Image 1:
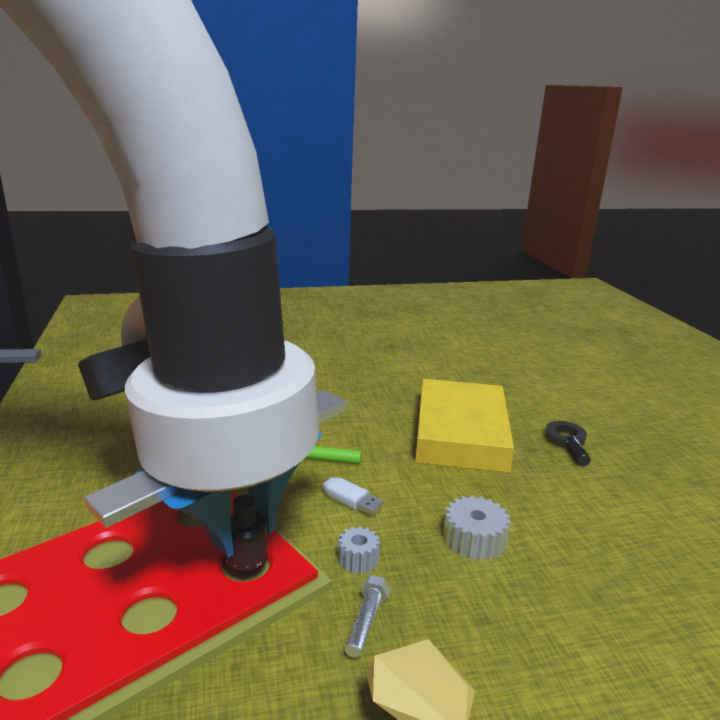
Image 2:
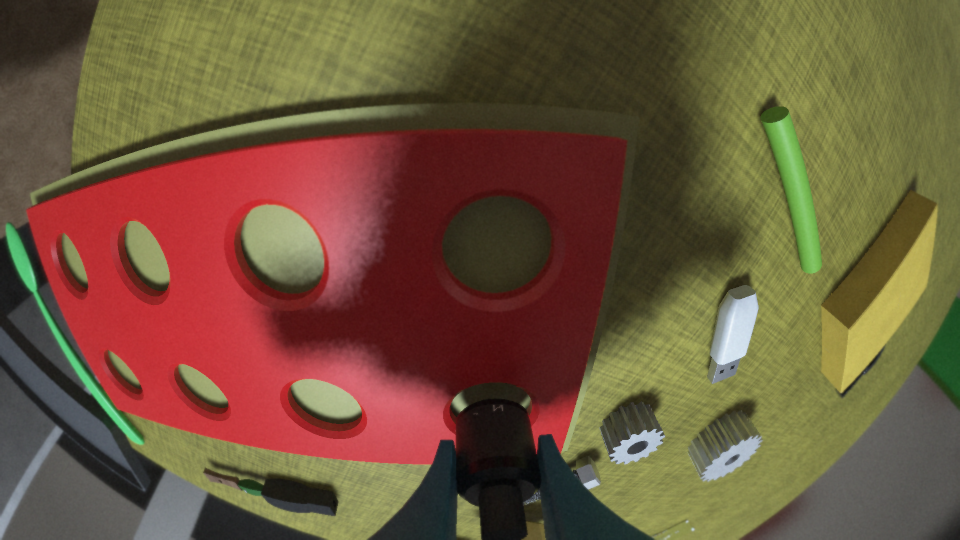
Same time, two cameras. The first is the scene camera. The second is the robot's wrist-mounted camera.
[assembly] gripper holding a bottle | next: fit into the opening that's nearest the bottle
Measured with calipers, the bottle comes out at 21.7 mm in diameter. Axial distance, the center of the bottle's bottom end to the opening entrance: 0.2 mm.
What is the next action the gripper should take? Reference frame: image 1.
It's lined up and straight, so slide it straight in.
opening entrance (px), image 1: [245, 561]
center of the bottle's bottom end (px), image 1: [246, 561]
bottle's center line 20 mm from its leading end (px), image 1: [245, 530]
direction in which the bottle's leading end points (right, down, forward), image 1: [-0.04, 0.91, 0.41]
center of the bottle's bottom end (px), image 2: [492, 417]
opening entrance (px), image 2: [491, 415]
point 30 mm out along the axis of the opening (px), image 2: [500, 505]
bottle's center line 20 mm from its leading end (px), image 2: [498, 474]
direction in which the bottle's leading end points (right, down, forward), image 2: [-0.05, -0.46, 0.89]
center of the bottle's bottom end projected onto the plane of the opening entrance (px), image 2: [492, 417]
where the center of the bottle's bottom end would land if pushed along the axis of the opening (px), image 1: [246, 561]
